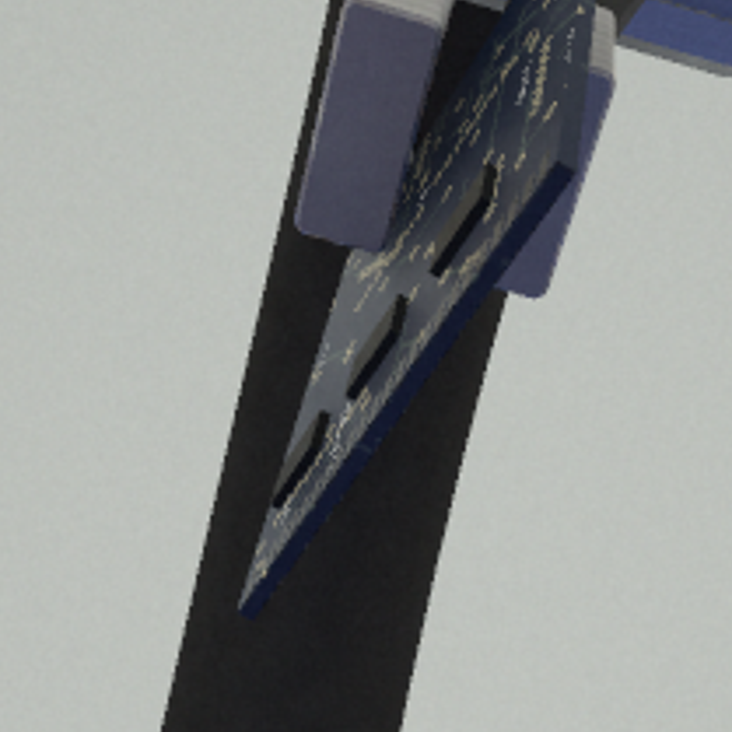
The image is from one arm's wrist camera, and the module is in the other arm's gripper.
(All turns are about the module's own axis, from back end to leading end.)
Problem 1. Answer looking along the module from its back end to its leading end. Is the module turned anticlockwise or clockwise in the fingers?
Anticlockwise
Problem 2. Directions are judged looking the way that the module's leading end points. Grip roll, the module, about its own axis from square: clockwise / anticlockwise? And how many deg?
16° anticlockwise
